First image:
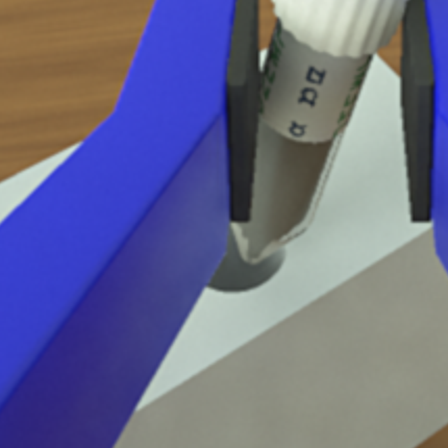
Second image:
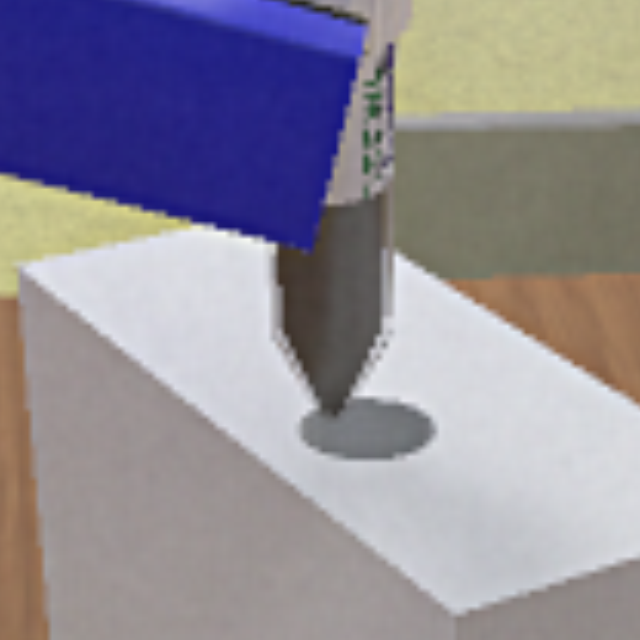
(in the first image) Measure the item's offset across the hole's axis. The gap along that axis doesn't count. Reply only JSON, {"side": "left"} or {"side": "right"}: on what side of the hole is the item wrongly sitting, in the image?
{"side": "right"}

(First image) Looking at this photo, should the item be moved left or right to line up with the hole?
It should be moved left.

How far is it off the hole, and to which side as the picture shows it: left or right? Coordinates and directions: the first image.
2.3 mm to the right

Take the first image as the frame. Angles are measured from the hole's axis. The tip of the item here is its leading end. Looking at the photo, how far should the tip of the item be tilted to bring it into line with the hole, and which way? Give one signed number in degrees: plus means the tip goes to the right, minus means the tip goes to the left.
14°

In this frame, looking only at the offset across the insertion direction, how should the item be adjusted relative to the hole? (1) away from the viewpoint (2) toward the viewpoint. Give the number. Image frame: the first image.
1

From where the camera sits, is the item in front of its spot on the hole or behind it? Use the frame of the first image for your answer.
in front
